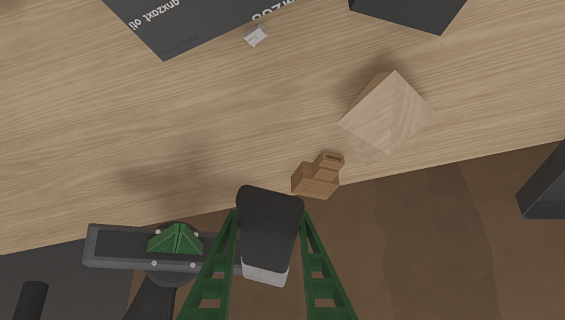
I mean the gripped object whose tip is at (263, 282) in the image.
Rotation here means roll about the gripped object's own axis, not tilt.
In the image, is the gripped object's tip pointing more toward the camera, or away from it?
away

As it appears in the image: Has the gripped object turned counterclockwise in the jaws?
no

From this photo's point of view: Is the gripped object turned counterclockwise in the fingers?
no

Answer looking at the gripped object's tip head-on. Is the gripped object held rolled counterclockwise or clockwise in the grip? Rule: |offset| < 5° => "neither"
counterclockwise

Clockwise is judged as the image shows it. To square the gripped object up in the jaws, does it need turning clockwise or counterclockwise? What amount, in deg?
counterclockwise, 14°
